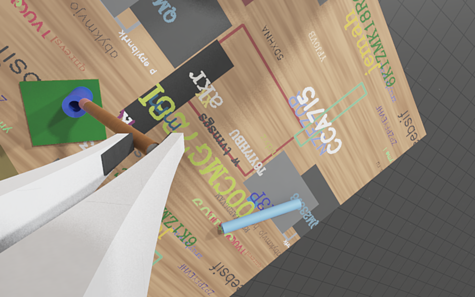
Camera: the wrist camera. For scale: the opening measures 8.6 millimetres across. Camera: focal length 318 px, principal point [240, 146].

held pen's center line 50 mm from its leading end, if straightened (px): [74, 120]
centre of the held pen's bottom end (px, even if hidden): [84, 103]
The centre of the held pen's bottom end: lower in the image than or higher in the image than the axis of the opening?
higher
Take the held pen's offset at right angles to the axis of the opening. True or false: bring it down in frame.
True
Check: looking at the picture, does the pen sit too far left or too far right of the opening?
Too far right
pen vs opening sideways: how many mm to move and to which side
7.4 mm, left
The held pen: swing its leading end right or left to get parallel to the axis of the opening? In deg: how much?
right, 20°
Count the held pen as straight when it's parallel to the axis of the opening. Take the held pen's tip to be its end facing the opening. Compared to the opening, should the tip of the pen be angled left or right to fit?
Right.
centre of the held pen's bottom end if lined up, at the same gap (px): [73, 108]
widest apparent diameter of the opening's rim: 13 px
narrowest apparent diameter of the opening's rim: 11 px
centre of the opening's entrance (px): [74, 106]
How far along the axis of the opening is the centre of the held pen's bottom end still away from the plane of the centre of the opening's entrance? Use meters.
Unclear when looking along the axis: about 0.0000 to 0.0250 m. A look from the side would settle it.
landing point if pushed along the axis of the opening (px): [85, 101]
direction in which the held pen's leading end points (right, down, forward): [-0.63, -0.28, 0.72]
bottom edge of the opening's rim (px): [75, 112]
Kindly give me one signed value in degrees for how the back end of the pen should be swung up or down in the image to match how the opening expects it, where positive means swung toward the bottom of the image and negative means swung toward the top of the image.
-2°
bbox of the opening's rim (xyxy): [68, 100, 81, 112]
